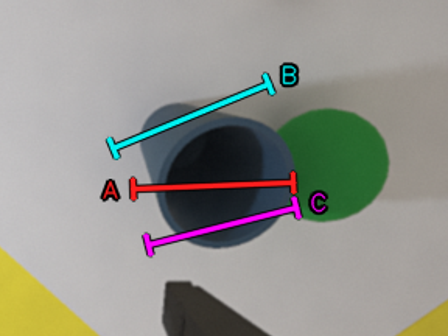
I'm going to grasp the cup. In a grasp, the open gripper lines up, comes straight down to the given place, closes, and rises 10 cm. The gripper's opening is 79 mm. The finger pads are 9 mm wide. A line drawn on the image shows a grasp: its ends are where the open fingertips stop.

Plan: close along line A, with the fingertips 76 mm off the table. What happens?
It's held firmly, and lifts cleanly.
